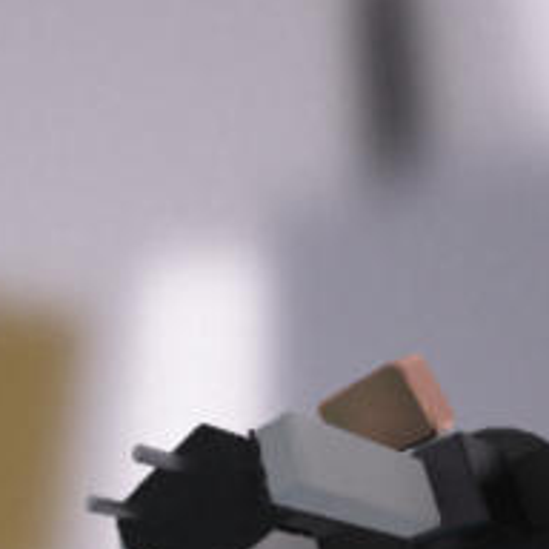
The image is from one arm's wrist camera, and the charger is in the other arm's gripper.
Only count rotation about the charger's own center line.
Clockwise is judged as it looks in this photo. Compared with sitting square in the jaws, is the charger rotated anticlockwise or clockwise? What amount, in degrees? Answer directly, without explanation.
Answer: anticlockwise, 14.8°
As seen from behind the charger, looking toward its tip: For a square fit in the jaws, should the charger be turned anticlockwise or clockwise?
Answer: anticlockwise
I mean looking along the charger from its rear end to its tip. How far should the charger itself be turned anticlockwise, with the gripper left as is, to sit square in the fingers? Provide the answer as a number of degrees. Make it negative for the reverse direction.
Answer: 14.8
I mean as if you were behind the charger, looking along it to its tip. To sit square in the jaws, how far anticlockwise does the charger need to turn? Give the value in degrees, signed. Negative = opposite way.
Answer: 14.8
